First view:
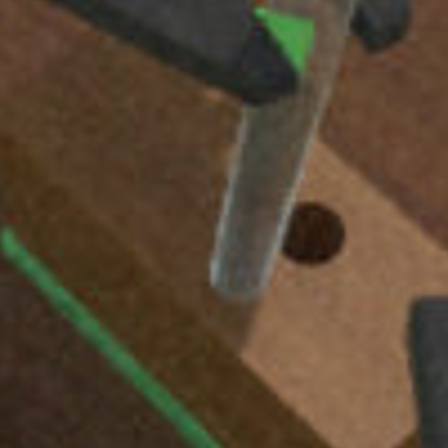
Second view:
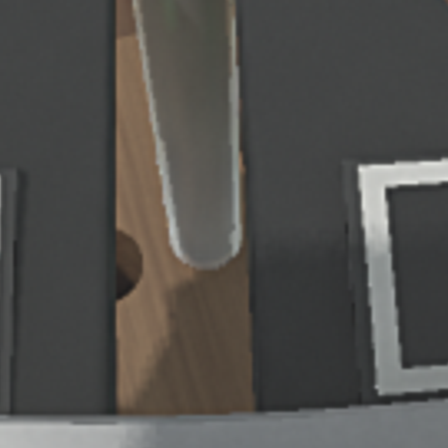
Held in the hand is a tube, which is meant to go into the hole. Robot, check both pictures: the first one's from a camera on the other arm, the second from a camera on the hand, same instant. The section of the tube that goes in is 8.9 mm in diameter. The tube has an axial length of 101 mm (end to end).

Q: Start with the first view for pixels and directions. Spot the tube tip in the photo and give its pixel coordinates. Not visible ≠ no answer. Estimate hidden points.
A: (239, 276)
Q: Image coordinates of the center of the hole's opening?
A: (309, 233)
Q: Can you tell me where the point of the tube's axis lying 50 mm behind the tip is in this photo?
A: (279, 122)
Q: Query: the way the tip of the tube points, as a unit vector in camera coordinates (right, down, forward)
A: [-0.03, 0.39, 0.92]
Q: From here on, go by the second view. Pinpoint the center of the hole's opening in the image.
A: (100, 264)
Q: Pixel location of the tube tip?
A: (206, 240)
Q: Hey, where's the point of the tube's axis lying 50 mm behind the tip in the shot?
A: (187, 36)
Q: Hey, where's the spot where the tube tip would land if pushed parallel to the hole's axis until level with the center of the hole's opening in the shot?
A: (206, 246)
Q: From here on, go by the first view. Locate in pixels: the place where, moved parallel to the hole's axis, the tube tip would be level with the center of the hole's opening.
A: (238, 284)
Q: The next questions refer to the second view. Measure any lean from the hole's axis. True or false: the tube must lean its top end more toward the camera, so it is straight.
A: True
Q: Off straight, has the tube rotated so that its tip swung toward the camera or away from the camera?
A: Toward the camera
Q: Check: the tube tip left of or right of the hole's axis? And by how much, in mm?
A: right, 13.8 mm
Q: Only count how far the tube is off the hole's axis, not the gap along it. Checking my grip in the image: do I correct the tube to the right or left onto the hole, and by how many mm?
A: Left, 13.8 mm
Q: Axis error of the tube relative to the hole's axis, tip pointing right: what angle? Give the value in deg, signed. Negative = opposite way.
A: 1
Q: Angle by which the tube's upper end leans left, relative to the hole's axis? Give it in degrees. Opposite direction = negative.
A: 1
